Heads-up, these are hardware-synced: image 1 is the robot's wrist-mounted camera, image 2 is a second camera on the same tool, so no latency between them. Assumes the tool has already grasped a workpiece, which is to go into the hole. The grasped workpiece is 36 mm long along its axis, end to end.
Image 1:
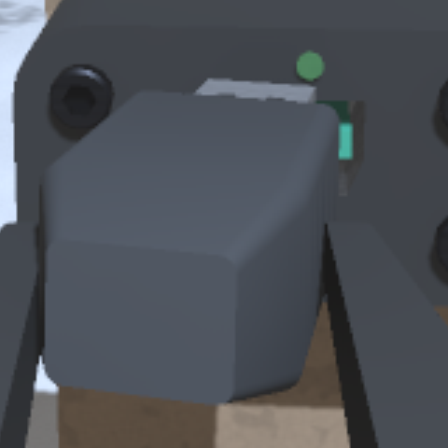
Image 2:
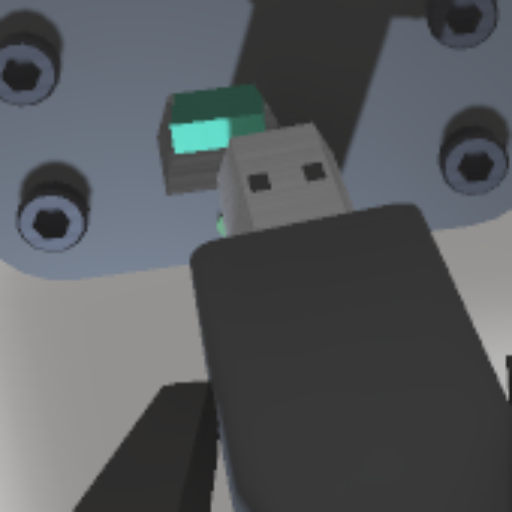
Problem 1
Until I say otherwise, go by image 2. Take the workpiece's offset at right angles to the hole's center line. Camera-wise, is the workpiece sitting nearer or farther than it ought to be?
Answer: farther
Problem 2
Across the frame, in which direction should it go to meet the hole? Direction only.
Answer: left
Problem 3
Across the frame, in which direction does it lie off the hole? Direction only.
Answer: right
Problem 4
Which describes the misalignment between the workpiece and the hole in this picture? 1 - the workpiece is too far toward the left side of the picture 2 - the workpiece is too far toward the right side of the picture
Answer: 2
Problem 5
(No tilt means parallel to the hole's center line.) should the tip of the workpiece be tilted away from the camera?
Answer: yes
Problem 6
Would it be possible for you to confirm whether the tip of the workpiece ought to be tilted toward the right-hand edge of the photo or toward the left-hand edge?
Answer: It ought to be tilted toward the right-hand edge.
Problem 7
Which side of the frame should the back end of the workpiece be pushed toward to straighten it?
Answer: Left
